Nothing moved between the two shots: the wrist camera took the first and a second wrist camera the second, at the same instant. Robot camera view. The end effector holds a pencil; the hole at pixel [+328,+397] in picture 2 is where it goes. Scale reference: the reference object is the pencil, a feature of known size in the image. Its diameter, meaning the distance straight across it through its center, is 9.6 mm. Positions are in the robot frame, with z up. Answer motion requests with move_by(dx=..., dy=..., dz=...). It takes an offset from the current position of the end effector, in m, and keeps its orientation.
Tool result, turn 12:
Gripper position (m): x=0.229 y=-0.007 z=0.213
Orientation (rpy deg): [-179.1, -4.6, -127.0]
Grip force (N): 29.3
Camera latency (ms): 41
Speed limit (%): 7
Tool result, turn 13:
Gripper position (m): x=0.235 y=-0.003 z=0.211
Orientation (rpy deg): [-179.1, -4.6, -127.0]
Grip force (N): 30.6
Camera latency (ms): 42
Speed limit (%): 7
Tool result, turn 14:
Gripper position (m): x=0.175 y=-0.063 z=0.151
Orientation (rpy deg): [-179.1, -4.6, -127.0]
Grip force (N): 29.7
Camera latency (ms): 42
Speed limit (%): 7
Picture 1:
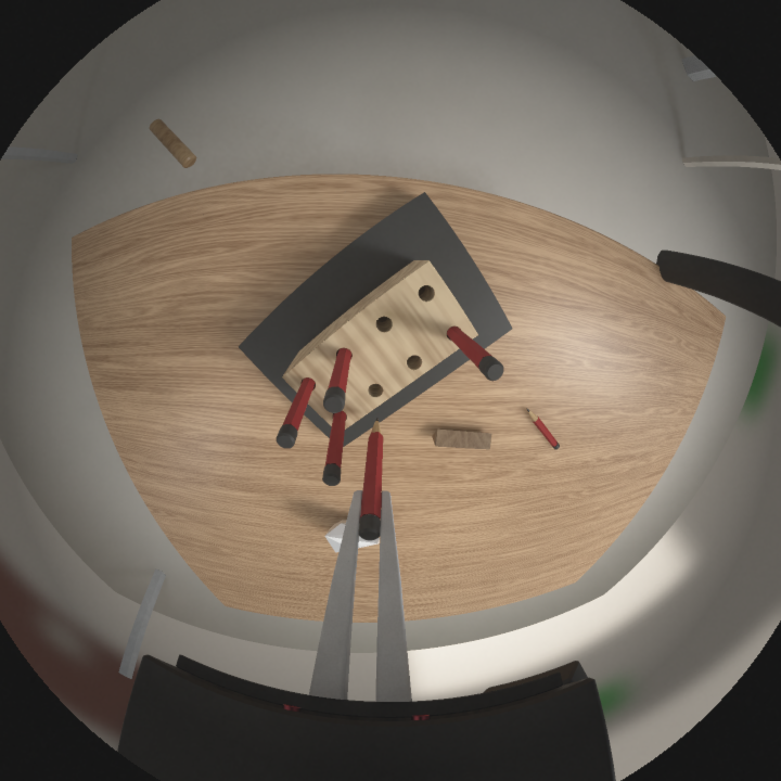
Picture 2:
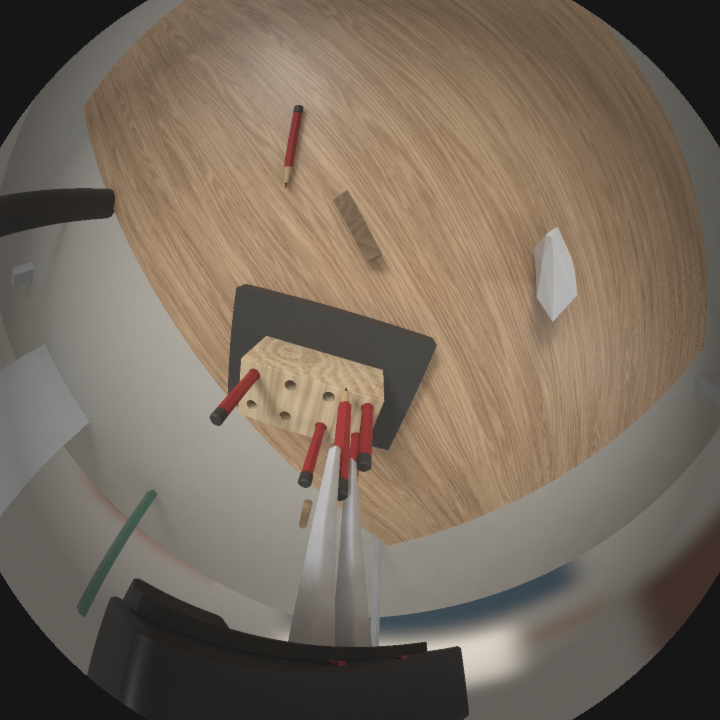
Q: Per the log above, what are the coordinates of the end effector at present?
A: x=0.175 y=-0.063 z=0.151
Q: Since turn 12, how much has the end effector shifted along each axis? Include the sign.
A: x=-0.054 y=-0.056 z=-0.062
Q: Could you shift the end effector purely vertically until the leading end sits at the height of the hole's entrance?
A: move_by(dx=0.000, dy=0.000, dz=-0.005)
